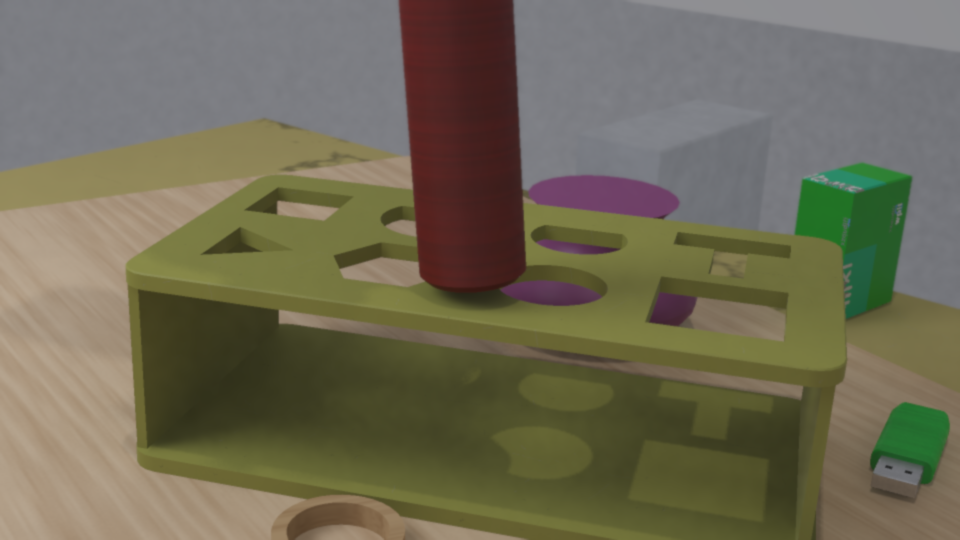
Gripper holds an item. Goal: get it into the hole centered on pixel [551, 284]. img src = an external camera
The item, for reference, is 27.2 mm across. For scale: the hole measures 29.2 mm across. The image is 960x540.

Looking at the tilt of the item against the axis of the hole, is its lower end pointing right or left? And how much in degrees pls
right, 6 deg

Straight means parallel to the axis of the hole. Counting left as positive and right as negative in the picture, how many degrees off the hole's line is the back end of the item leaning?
6°

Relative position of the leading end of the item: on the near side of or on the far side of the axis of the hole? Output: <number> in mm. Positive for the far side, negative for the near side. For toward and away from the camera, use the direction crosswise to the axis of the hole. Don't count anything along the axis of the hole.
-8.0

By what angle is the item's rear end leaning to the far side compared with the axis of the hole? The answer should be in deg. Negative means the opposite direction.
2

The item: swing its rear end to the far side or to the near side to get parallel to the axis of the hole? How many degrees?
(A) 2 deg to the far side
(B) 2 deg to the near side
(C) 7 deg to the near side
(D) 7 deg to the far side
B

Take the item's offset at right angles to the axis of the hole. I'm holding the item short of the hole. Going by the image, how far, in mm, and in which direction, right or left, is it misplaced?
20.2 mm, left
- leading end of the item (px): (473, 277)
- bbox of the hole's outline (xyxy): [496, 265, 607, 305]
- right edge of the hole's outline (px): (607, 287)
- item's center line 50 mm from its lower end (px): (461, 81)
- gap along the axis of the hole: 3.8 mm
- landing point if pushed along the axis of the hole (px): (472, 291)
